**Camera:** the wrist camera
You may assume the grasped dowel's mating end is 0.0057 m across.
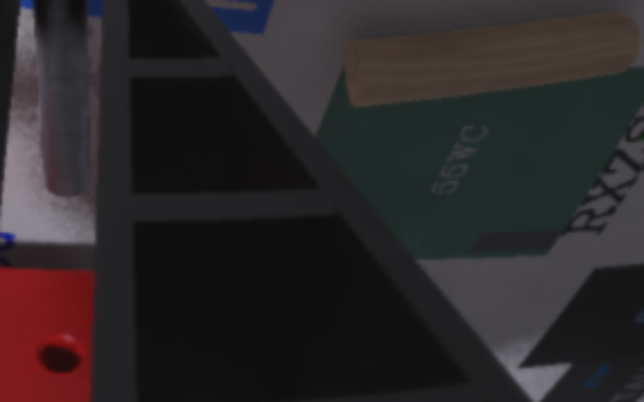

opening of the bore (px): [60, 354]
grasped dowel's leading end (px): [67, 180]
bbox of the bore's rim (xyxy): [40, 337, 81, 370]
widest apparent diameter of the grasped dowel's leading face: 47 px
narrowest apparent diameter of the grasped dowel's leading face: 33 px
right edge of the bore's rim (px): [81, 354]
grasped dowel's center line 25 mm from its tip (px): [60, 19]
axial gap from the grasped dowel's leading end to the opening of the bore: 41.6 mm
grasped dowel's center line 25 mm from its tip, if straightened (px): [70, 23]
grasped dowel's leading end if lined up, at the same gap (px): [61, 179]
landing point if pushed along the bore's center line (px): [65, 355]
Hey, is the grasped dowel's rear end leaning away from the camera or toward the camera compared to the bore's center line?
away
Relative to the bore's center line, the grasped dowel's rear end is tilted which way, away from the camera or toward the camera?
away
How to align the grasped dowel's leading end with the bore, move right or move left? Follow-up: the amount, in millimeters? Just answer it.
left, 0.7 mm
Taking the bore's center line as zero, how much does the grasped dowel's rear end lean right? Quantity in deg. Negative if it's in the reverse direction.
-2.4
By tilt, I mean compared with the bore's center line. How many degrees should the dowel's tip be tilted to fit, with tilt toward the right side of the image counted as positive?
-2.4°
